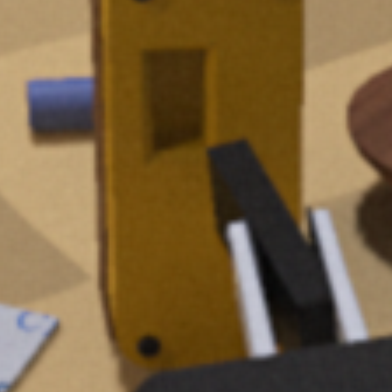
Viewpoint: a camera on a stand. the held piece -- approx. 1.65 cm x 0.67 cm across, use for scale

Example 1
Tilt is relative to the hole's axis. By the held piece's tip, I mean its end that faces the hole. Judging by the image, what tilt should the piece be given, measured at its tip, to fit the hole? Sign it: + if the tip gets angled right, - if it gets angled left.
10°
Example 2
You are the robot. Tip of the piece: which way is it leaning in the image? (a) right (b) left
b
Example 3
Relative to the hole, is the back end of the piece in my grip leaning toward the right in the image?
Yes
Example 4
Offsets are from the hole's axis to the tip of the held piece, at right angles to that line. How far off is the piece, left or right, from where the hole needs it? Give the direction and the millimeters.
4.8 mm right
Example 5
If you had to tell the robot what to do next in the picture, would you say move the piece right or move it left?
I'd say move it left.
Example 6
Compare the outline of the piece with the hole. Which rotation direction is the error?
Counterclockwise
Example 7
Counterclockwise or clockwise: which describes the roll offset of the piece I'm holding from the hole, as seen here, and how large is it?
Counterclockwise, 6°.
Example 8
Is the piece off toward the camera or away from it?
away
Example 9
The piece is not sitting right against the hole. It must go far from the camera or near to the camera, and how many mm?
Near to the camera, by 10.2 mm.
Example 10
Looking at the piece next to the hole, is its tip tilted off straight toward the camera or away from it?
Its tip is tilted off toward the camera.
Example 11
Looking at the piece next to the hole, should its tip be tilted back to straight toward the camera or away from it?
Its tip should be tilted back away from the camera.
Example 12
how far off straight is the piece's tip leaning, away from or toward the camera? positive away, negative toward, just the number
-2°
